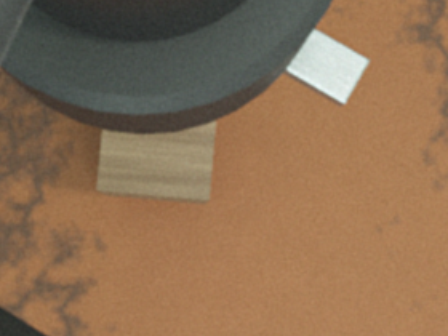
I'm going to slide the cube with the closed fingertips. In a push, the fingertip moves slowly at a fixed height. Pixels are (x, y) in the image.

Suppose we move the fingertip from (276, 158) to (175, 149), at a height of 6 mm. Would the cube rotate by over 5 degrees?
No
